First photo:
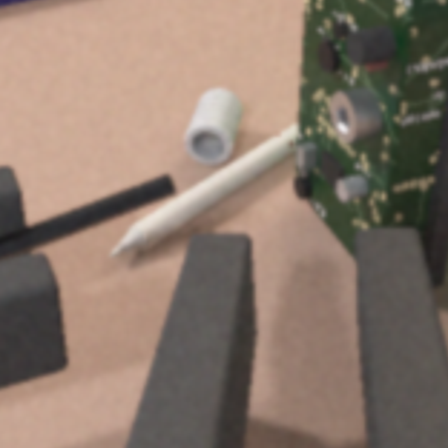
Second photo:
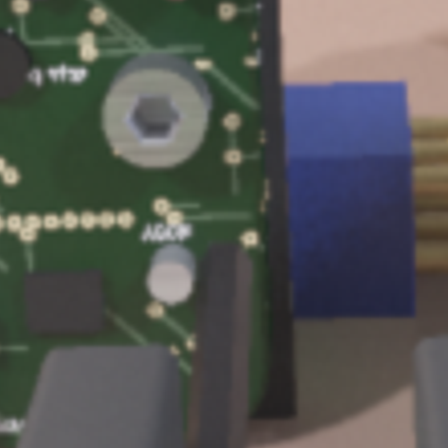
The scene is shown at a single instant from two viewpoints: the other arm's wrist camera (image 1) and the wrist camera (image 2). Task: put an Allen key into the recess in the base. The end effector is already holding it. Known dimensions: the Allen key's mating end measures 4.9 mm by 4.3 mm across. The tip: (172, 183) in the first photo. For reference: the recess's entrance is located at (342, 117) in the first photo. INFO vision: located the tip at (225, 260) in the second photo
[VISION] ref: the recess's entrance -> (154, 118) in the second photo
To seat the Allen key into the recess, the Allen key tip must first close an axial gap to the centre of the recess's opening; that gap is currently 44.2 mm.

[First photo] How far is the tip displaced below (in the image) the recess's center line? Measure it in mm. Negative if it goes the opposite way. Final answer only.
6.1

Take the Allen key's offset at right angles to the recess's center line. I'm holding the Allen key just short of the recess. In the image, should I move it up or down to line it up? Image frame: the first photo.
up

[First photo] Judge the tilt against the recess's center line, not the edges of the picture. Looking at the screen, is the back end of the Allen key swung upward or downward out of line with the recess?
downward

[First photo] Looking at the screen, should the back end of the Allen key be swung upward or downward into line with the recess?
upward

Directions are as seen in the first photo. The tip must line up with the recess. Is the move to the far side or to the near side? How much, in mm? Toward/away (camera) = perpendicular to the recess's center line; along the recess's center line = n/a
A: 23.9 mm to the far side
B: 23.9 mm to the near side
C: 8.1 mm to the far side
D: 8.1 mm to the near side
C

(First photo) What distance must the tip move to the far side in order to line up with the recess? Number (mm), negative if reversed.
8.1

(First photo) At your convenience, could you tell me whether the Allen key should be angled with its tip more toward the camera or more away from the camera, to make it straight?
Away
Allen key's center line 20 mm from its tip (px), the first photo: (77, 220)
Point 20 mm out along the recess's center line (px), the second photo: (139, 176)
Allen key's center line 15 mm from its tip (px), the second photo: (220, 351)
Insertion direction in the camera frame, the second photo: [0.03, -0.32, 0.95]
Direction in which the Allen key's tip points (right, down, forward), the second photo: [0.01, -0.48, 0.88]
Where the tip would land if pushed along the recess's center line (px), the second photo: (243, 117)
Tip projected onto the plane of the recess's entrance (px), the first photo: (364, 140)

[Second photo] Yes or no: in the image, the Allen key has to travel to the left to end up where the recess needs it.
Yes

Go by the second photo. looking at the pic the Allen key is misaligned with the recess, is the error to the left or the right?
to the right
